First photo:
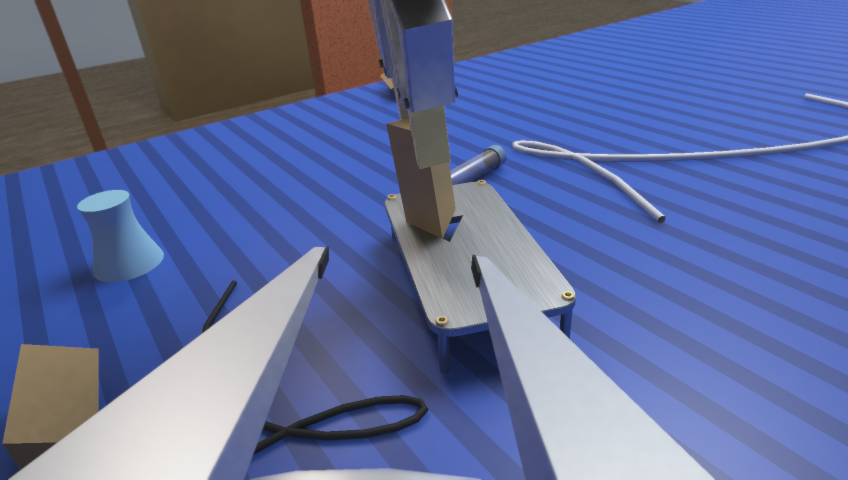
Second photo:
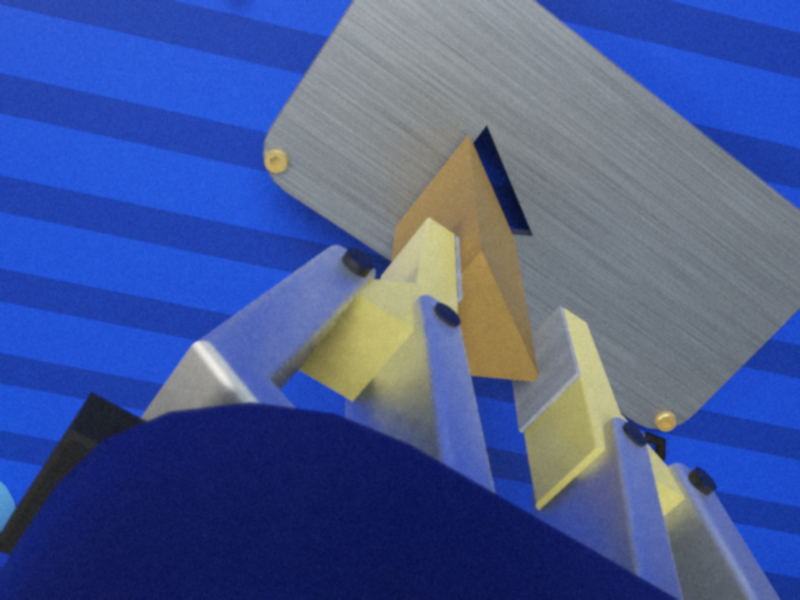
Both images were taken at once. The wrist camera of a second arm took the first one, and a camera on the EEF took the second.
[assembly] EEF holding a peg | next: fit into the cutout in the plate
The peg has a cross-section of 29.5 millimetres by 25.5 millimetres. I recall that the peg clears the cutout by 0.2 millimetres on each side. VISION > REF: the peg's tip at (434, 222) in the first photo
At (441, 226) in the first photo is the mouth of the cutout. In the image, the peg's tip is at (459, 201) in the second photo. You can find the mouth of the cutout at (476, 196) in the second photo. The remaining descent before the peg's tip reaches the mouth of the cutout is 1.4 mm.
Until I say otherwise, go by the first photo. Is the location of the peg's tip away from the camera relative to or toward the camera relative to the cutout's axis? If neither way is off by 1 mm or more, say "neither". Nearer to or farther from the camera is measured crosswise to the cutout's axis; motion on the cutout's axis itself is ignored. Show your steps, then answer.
The first photo: leading end at (434, 222), cutout at (441, 226)
The second photo: leading end at (459, 201), cutout at (476, 196)
Let g be the gap along the axis, d the offset away from the first photo's camera, and s the offset to the right in the first photo
s ≈ -3.8 mm
In the first photo it looks 2.3 mm out along the axis: 0.87 g + 0.5 d = 2.3
In the second photo it looks 0.0 mm out along the axis: 0.31 g - 0.86 d - 0.41 s = 0.0
Solving: g = 1.3 mm, d = 2.3 mm
Answer: away

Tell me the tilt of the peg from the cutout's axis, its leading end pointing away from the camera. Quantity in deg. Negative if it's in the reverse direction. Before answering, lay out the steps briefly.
If it were straight, the peg would be seen about 61° from end-on
It's seen about 58° from end-on
Its back end leans 61 - 58 = 3° toward the camera, so its leading end points away from the camera
Answer: +3

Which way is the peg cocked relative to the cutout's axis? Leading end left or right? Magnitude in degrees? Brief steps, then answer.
Leading end at (434, 222)
30 mm back along its center line: (426, 175)
If it were straight, that would be at (431, 173)
The difference has a component of 5.1 px left
At about 1.89 px/mm, that's 5.1 / 1.89 = 2.7 mm
Its back end leans asin(2.7 / 30) = 5° that way, so its leading end points right
Answer: 5° right

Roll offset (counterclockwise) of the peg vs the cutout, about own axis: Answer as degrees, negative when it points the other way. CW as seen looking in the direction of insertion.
0

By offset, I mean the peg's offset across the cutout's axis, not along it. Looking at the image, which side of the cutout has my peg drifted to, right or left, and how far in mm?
Left, 3.8 mm

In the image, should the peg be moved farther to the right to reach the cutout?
Yes
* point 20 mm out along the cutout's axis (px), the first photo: (439, 194)
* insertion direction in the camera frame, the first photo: [0.07, 0.85, 0.52]
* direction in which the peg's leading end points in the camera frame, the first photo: [0.15, 0.82, 0.55]
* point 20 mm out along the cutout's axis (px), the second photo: (484, 224)
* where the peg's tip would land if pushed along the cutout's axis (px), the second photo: (458, 200)
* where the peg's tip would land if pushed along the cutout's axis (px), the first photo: (434, 225)
